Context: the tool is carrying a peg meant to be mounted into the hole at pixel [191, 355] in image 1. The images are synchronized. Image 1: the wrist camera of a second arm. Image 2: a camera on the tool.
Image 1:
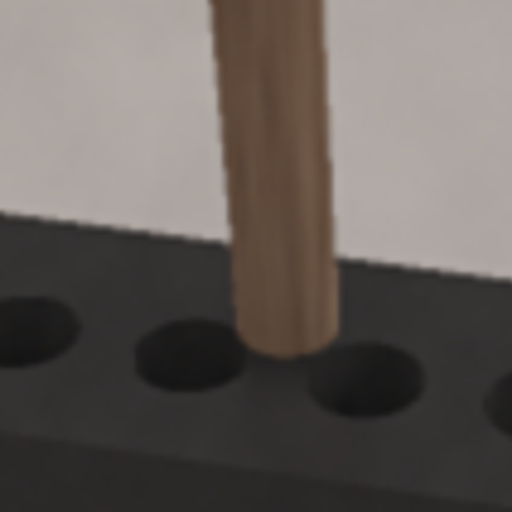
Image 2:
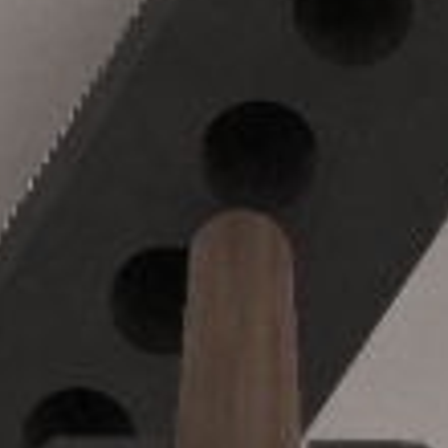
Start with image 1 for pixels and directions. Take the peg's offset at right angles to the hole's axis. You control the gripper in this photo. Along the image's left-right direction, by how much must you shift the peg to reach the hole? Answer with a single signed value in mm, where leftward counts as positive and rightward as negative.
+7.4 mm

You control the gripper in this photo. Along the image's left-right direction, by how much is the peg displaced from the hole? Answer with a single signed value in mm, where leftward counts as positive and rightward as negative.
-7.4 mm
